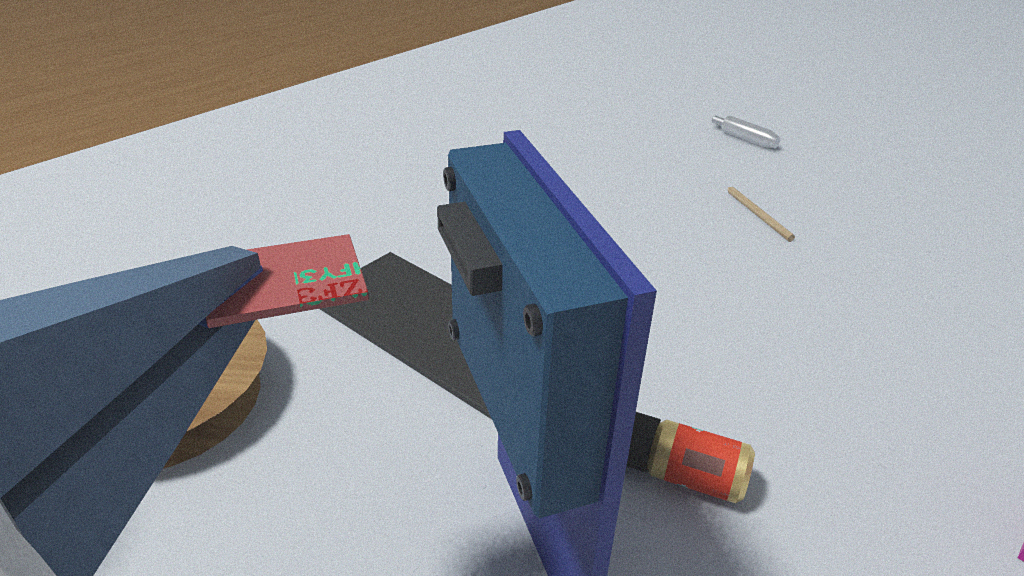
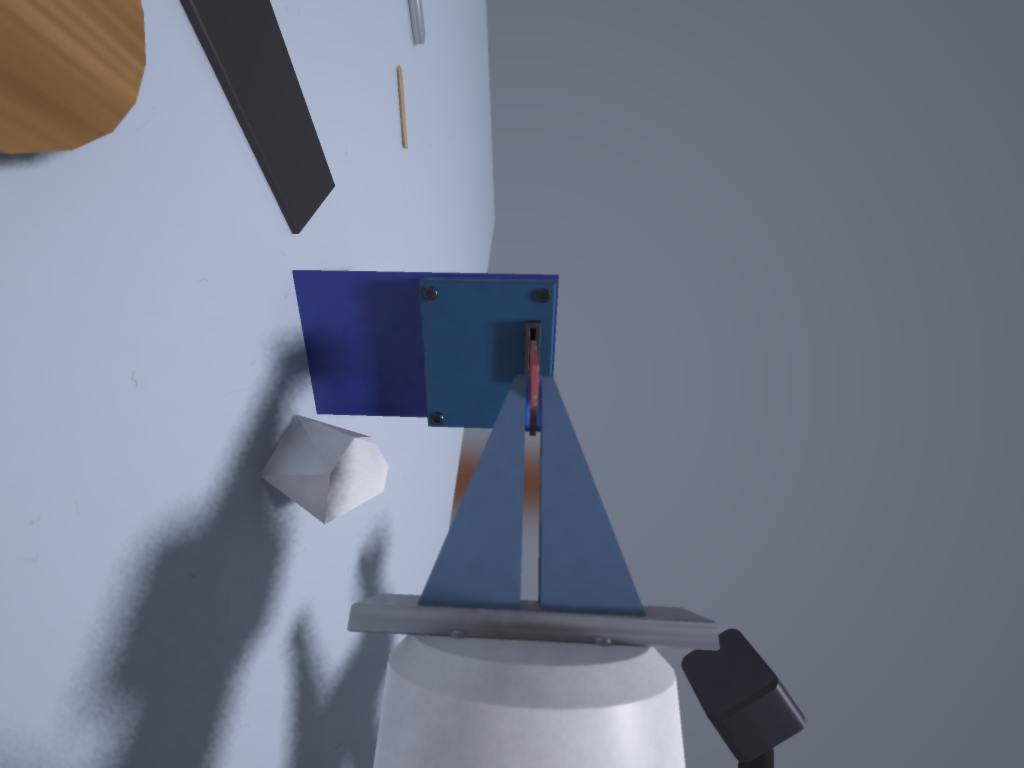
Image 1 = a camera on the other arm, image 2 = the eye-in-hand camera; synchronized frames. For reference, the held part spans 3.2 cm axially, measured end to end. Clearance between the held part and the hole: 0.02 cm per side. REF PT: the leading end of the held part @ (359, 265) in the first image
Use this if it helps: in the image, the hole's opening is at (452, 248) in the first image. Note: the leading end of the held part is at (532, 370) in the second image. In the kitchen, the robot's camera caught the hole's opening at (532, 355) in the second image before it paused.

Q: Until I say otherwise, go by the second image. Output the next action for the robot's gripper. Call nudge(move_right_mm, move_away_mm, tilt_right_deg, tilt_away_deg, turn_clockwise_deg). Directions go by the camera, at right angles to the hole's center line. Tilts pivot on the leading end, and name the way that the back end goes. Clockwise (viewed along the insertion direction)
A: nudge(0.2, -0.1, 0, 0, 0)
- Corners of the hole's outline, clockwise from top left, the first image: (439, 217), (467, 273), (467, 282), (439, 227)
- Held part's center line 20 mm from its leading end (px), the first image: (265, 280)
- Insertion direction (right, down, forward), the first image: [0.94, -0.18, 0.28]
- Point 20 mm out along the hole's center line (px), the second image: (532, 369)
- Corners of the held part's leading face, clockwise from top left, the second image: (530, 340), (536, 340), (533, 399), (528, 398)
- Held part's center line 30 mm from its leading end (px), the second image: (533, 399)
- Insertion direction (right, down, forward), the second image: [0.04, -0.34, 0.94]
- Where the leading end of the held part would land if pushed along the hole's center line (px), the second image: (531, 355)
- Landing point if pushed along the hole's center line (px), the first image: (452, 249)
